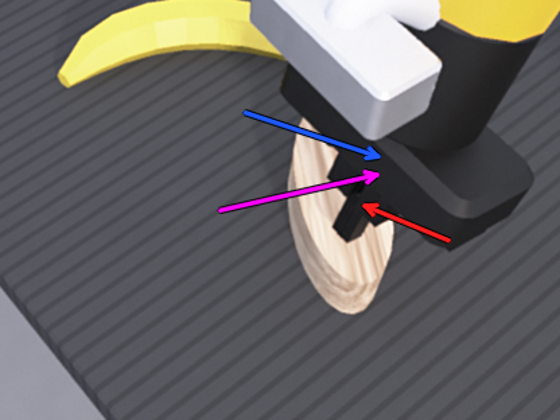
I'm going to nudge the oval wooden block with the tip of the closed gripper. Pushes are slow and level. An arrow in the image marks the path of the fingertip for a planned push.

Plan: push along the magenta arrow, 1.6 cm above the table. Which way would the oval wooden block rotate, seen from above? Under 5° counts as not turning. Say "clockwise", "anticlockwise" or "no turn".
clockwise
